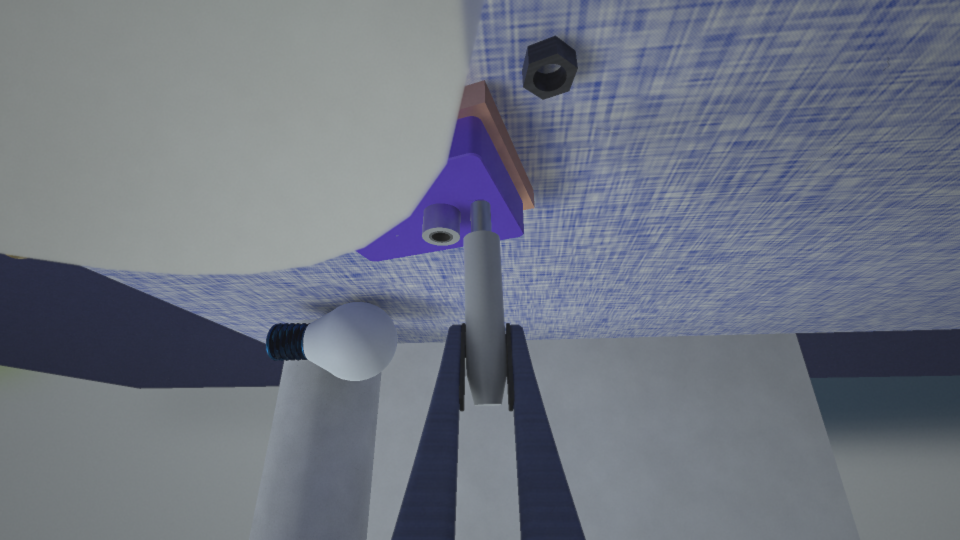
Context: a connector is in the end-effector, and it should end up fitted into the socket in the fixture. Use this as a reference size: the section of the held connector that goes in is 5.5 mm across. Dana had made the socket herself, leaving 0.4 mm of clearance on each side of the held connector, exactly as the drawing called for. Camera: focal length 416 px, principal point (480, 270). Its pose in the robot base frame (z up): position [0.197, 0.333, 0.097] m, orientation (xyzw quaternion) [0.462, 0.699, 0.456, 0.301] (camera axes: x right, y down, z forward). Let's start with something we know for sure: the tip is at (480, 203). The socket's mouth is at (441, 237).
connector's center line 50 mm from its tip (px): (487, 391)
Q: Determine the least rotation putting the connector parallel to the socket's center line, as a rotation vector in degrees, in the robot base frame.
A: [2, -1, 0]
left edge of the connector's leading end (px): (473, 203)
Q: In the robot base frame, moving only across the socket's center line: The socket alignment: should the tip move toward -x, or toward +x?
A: +x
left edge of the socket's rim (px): (431, 236)
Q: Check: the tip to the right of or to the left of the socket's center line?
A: right
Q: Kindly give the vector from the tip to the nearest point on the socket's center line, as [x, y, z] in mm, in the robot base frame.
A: [28.0, -2.2, 0.0]
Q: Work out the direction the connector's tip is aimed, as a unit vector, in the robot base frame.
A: [-0.01, -0.04, -1.00]
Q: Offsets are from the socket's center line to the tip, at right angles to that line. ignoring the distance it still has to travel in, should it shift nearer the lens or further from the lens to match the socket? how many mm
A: further from the lens, 25.6 mm
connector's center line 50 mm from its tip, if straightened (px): (480, 391)
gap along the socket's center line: 2.9 mm
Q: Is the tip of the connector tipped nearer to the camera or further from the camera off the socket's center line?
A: nearer
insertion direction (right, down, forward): [0.00, -0.91, 0.40]
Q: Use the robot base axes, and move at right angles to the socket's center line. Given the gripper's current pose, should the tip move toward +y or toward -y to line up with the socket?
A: -y
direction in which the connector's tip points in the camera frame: [-0.03, -0.93, 0.38]
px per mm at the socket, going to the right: 3.0
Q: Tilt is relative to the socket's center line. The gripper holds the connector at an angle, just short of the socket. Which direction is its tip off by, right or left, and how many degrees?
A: Left, 2.0 degrees
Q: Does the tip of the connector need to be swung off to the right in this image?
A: Yes.
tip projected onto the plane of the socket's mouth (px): (480, 194)
